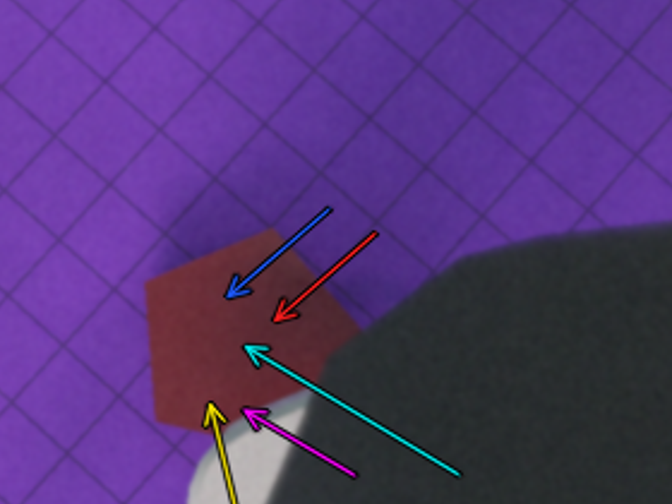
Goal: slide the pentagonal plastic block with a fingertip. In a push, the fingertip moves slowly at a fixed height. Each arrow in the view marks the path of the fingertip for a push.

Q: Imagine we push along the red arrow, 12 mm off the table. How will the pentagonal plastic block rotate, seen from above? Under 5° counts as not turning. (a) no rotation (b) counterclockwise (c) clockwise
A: a
